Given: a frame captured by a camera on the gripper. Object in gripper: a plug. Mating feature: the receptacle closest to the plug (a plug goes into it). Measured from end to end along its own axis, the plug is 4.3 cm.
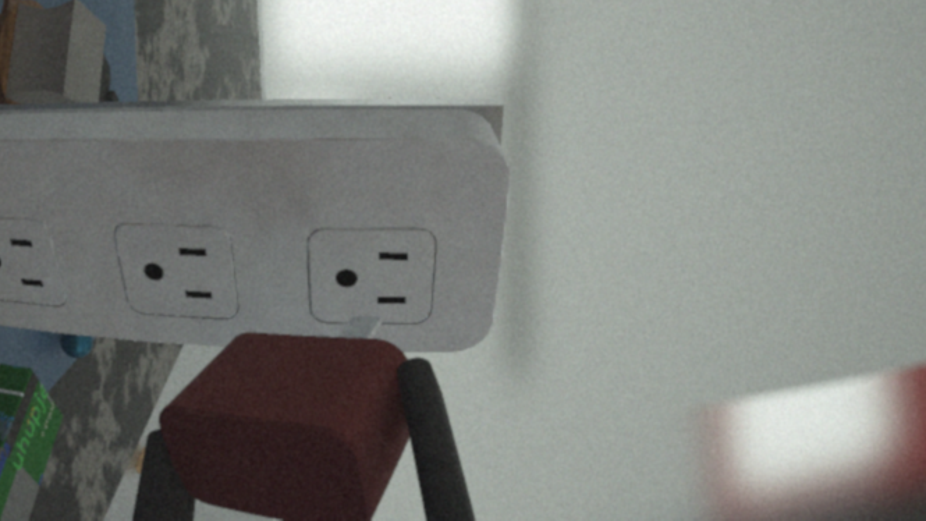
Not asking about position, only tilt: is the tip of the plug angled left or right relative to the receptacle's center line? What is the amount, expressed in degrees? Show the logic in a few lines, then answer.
Tip at (349, 343)
30 mm back along its center line: (291, 427)
If it were straight, that would be at (341, 447)
The difference has a component of 51.1 px left
At about 5.61 px/mm, that's 51.1 / 5.61 = 9.1 mm
Its tail end leans asin(9.1 / 30) = 18° that way, so its tip points right
Answer: 18° right

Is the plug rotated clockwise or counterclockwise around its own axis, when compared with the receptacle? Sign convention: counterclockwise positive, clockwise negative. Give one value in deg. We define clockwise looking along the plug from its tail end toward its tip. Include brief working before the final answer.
Across its tip, its midline runs from (314, 341) to (385, 344)
Matched to the receptacle, that would run from (314, 336) to (385, 350)
So it's rolled about 11° counterclockwise
Answer: 11

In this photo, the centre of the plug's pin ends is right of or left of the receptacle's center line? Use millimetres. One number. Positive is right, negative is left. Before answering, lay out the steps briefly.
Tip at (349, 343), receptacle at (371, 278)
Gap along the axis ≈ 20.9 mm
Pushed straight in, it lands at (353, 288)
Its miss has a component of 17.6 px left
Scale that way ≈ 4.16 px/mm
Offset = 17.6 / 4.16 = 4.2 mm
Answer: -4.2

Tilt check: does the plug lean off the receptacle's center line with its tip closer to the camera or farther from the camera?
farther

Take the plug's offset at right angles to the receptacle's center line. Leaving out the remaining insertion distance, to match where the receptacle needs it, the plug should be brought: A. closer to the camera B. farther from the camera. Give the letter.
A

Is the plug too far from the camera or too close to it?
Too far from the camera, by 3.1 mm.

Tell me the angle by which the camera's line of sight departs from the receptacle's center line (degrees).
34

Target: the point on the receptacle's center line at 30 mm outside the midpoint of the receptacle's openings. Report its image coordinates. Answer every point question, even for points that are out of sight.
(369, 361)
